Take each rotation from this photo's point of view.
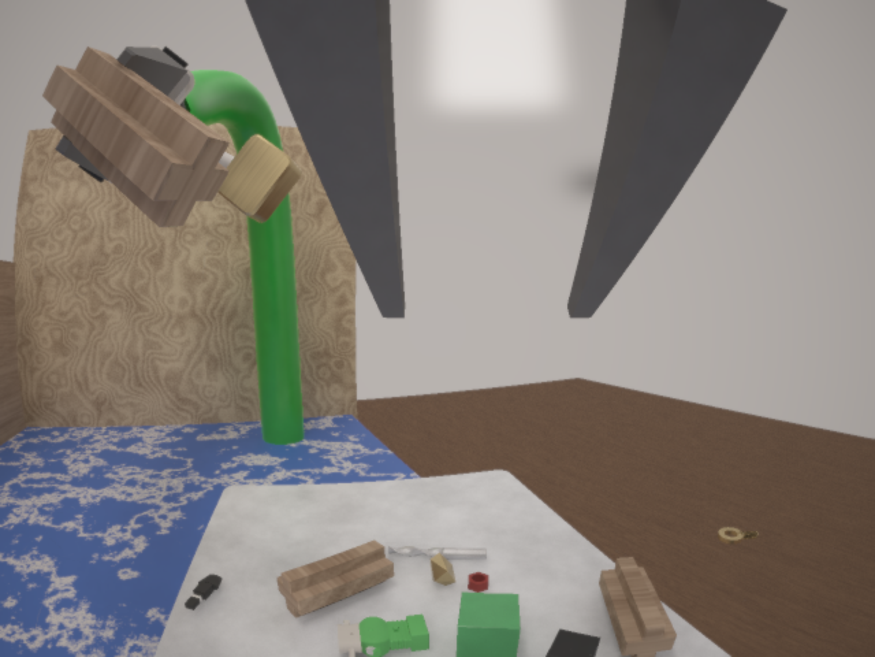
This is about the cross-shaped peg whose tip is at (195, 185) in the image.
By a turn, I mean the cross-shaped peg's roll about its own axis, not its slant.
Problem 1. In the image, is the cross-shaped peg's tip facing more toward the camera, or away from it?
Toward

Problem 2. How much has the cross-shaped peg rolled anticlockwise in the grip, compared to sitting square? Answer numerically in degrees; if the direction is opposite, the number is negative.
13
